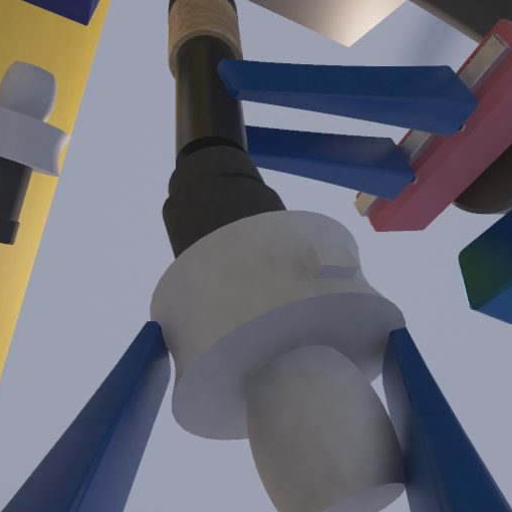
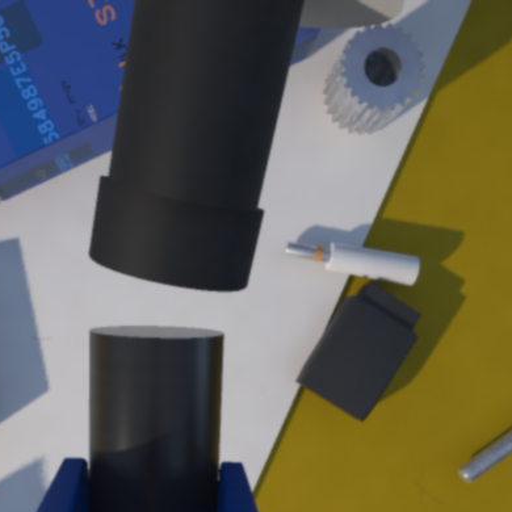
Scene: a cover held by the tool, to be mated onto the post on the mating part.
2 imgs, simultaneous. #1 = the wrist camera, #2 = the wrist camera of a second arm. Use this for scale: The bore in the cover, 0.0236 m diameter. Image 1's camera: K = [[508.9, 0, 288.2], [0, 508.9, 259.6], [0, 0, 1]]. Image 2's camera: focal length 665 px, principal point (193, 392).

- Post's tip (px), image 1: (213, 165)
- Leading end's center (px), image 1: (214, 184)
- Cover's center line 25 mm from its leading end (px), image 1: (238, 241)
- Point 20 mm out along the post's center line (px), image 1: (216, 212)
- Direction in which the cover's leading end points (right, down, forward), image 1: [-0.35, -0.70, 0.62]
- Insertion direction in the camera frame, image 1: [-0.13, -0.79, 0.60]
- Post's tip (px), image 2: (157, 331)
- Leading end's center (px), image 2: (168, 270)
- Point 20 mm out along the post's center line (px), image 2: (159, 209)
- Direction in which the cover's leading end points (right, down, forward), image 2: [-0.20, 0.92, 0.33]
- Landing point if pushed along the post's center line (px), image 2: (167, 331)
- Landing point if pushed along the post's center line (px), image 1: (212, 161)
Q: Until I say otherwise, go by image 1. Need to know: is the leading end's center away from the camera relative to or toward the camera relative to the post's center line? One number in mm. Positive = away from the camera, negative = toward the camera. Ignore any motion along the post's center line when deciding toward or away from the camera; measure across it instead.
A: -1.9
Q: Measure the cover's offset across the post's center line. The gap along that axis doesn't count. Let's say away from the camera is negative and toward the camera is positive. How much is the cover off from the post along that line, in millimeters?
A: +1.9 mm
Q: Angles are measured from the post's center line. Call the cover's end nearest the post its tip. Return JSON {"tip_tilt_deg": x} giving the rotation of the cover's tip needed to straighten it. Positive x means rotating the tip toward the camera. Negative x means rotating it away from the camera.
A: {"tip_tilt_deg": 5}
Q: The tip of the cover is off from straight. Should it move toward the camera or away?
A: toward
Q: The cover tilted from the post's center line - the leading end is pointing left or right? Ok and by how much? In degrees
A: Left, 12 degrees
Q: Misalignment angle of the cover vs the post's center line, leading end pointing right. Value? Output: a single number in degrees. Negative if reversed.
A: -12
